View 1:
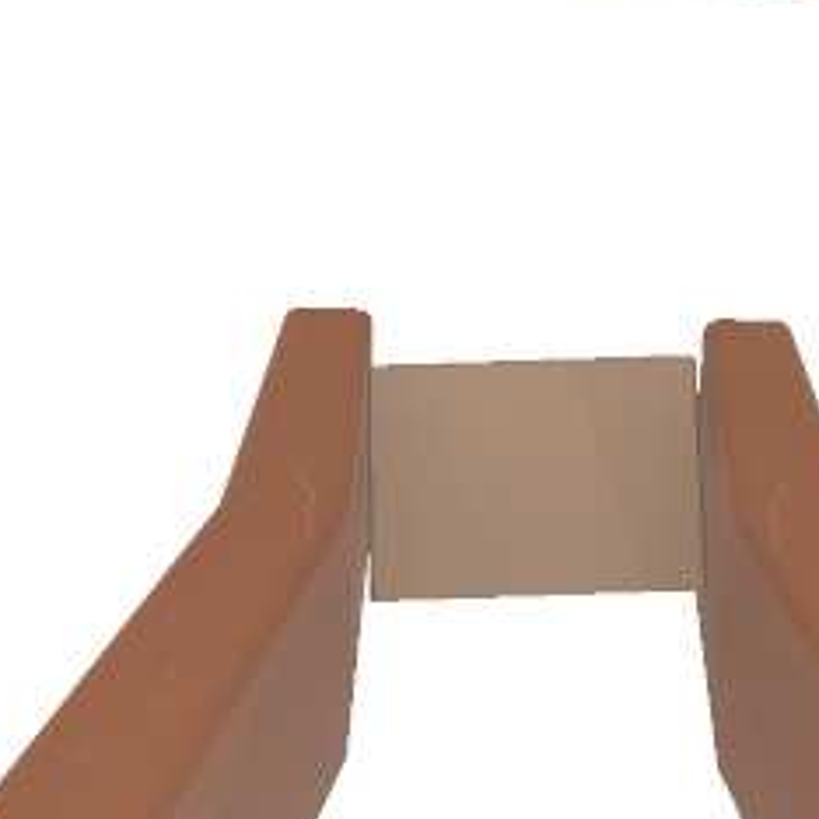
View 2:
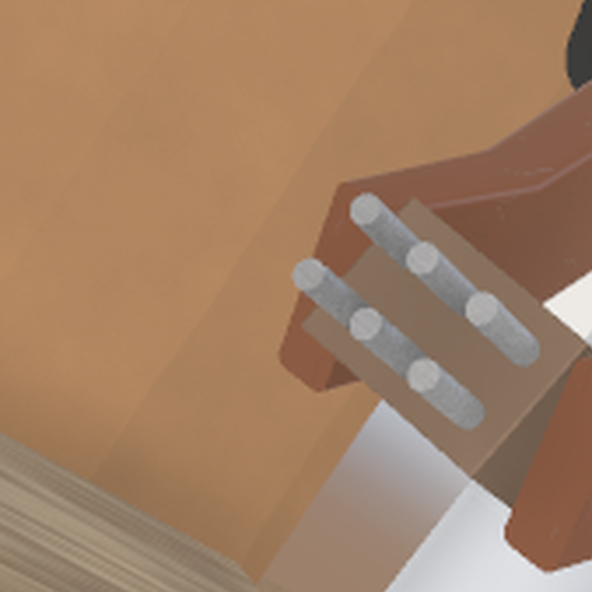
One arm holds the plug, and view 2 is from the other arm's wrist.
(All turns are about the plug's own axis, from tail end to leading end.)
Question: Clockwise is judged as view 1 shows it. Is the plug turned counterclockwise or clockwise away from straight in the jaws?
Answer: Counterclockwise
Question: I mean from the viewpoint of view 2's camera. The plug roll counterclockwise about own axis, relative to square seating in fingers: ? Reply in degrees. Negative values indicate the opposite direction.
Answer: -3.4
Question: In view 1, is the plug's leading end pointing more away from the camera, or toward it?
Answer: Away
